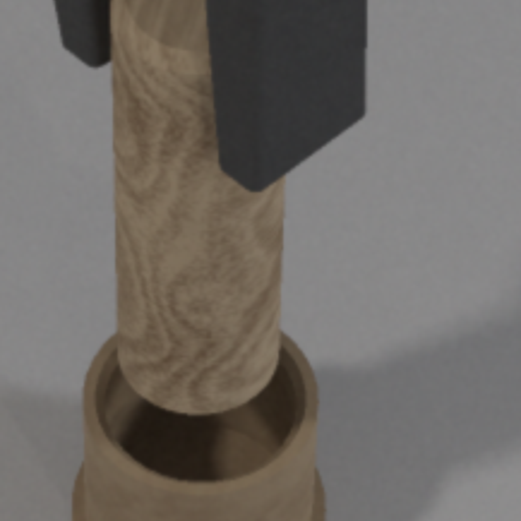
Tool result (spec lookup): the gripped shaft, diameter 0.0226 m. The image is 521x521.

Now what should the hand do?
It's lined up and straight, so guide it straight in.
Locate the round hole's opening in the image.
(200, 397)
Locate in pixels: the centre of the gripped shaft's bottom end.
(198, 357)
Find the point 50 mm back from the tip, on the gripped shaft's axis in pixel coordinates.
(199, 123)
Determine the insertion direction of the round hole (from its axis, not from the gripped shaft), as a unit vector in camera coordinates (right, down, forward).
[-0.01, 0.65, 0.76]
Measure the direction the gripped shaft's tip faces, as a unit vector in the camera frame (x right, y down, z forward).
[-0.01, 0.66, 0.75]
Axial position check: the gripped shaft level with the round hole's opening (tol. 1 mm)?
no
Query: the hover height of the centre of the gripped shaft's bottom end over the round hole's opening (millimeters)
7.7 mm
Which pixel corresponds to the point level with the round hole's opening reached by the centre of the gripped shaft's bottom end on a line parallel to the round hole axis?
(197, 390)
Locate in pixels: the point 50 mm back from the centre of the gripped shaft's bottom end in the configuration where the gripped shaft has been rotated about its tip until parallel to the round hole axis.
(202, 124)
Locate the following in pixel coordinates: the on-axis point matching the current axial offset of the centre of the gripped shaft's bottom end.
(201, 364)
